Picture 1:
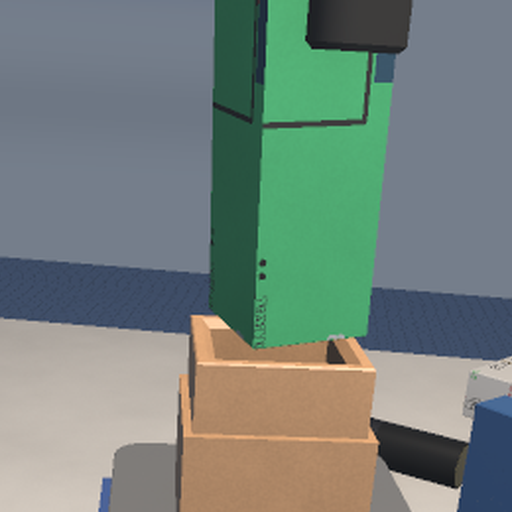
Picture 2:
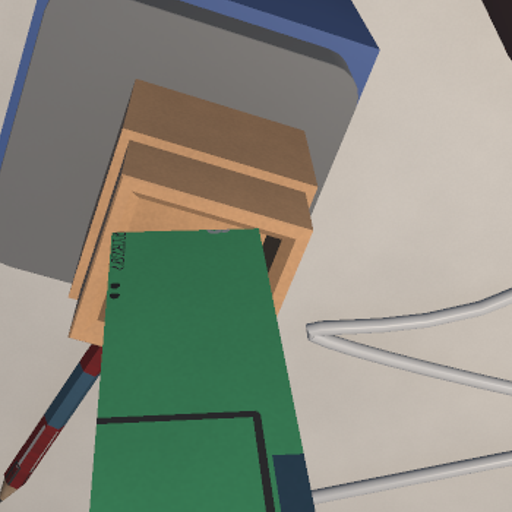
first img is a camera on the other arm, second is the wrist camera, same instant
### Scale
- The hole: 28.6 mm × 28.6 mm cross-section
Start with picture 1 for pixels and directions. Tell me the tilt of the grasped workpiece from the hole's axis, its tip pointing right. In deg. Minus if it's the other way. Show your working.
Tip at (285, 322)
50 mm back along its center line: (299, 82)
If it were straight, that would be at (306, 81)
The difference has a component of 6.5 px left
At about 5.0 px/mm, that's 6.5 / 5.0 = 1.3 mm
Its rear end leans asin(1.3 / 50) = 1° that way, so its tip points right
So: 1

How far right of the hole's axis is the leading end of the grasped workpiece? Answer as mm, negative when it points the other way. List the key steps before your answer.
Tip at (285, 322), hole at (276, 340)
Gap along the axis ≈ 4.0 mm
Pushed straight in, it lands at (283, 339)
Its miss has a component of 6.8 px right
Scale that way ≈ 4.45 px/mm
Offset = 6.8 / 4.45 = 1.5 mm
So: 1.5

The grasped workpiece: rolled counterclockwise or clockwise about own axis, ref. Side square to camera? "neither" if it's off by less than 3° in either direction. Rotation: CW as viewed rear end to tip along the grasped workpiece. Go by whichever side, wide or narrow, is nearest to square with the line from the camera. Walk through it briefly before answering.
Across its tip, its midline runs from (229, 328) to (338, 316)
Square to the camera, that would run from (226, 319) to (345, 325)
So it's rolled about 25° counterclockwise
So: counterclockwise

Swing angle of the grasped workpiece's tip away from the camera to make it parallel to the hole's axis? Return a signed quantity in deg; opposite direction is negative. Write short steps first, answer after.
If it were straight, the grasped workpiece would be seen about 75° from end-on
It's seen about 70° from end-on
Its rear end leans 75 - 70 = 5° toward the camera, so its tip points away from the camera
So: -5

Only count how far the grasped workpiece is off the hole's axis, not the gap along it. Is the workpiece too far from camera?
Yes

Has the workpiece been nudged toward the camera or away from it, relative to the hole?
Away from it

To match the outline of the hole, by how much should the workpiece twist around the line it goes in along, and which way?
Clockwise, 18°.

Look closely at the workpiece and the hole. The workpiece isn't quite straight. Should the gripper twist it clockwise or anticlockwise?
clockwise
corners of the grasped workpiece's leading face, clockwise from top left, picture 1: (208, 308), (313, 297), (366, 336), (253, 349)
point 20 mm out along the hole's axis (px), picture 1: (284, 250)
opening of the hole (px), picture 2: (187, 286)
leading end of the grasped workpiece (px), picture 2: (185, 289)
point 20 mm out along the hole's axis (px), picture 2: (184, 353)
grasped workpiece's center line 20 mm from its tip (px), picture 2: (189, 365)
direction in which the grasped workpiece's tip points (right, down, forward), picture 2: [-0.09, -0.39, 0.91]
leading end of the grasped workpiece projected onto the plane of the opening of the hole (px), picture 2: (186, 278)
